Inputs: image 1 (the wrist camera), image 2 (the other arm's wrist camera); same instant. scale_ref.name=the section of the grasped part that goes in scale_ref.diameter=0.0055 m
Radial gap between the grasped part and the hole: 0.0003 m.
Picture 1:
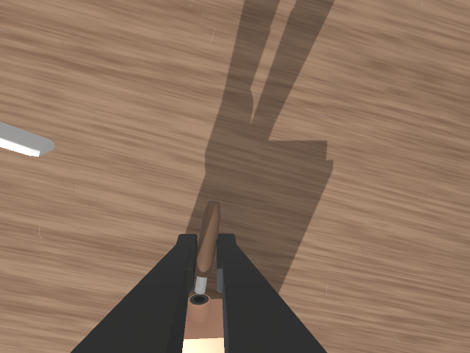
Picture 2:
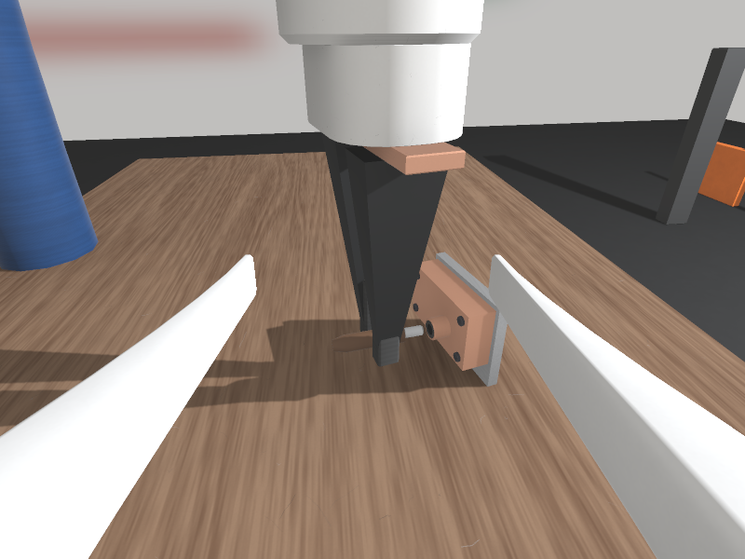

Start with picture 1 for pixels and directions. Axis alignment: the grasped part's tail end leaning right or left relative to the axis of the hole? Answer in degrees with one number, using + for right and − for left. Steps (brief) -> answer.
Leading end at (199, 292)
50 mm back along its center line: (214, 202)
If it were straight, that would be at (198, 202)
The difference has a component of 15.6 px right
At about 1.95 px/mm, that's 15.6 / 1.95 = 8.0 mm
Its tail end leans asin(8.0 / 50) = 9° that way, so its leading end points left
Answer: 9

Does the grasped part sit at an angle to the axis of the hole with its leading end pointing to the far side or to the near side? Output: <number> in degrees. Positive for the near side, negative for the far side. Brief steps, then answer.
Leading end at (199, 292)
50 mm back along its center line: (214, 202)
If it were straight, that would be at (198, 202)
The difference has a component of 1.3 px to the far side
At about 0.53 px/mm, that's 1.3 / 0.53 = 2.5 mm
Its tail end leans asin(2.5 / 50) = 3° that way, so its leading end points to the near side
Answer: 3
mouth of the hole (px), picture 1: (199, 299)
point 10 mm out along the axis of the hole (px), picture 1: (198, 282)
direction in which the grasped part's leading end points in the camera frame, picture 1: [-0.16, 0.98, 0.13]
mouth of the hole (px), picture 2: (429, 329)
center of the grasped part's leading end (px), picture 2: (422, 329)
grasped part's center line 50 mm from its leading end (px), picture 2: (332, 345)
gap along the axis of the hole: 4.2 mm
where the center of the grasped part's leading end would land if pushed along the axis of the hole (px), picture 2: (429, 328)
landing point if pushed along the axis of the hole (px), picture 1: (199, 299)
